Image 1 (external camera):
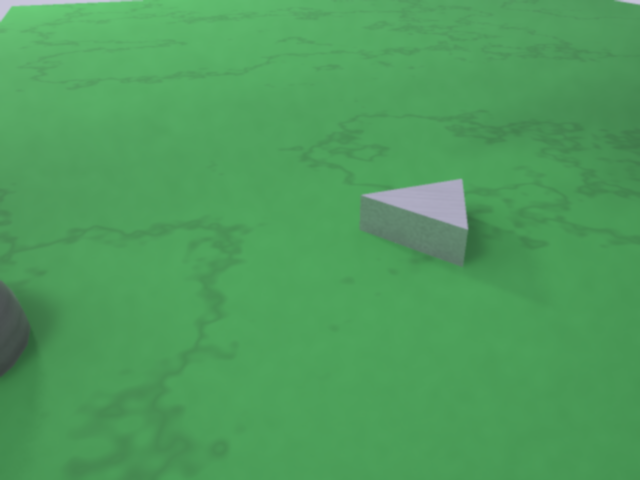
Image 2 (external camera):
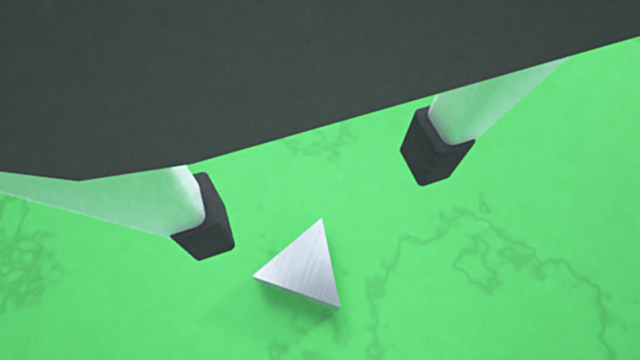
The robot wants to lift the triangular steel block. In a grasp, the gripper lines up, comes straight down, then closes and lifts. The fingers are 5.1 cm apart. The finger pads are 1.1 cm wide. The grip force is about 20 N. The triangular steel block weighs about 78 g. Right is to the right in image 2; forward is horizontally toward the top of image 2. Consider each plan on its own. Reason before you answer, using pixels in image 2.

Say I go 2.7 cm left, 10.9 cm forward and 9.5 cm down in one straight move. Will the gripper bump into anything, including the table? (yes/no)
Path of the gripper's tip: [323, 195] to [276, 103]
Height above the table: 8.5 cm to -1.0 cm
After 13.2 cm, a finger hits the table at [224, 130].
Answer: yes

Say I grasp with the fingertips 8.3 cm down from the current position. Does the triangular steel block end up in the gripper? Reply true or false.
Open fingertips: [266, 285] and [367, 249]
Their height above the table: 0.2 cm
Way in: a finger hits the triangular steel block at [252, 276].
Answer: false

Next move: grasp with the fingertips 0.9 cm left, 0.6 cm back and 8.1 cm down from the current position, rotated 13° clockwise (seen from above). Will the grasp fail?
Open fingertips: [244, 285] and [353, 272]
Their height above the table: 0.5 cm
Way in: clear.
The fingers overlap it by 0.9 cm from their tips.
Width at the pads: 3.5 cm
Once gripped, the pads press on it head-on.
Weight: about 78 g
Center of mass: [305, 268], 0.7 cm horizontally from the middle of where it's gripped
The pads can hold that.
Answer: No

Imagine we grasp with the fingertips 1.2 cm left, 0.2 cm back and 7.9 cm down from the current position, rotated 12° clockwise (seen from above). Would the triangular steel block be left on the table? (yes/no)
Open fingertips: [236, 275] and [345, 261]
Their height above the table: 0.7 cm
Way in: clear.
The fingers overlap it by 0.7 cm from their tips.
Width at the pads: 3.4 cm
Once gripped, the pads press on it head-on.
Weight: about 78 g
Center of mass: [305, 268], 0.6 cm horizontally from the middle of where it's gripped
The pads can hold that.
Answer: no
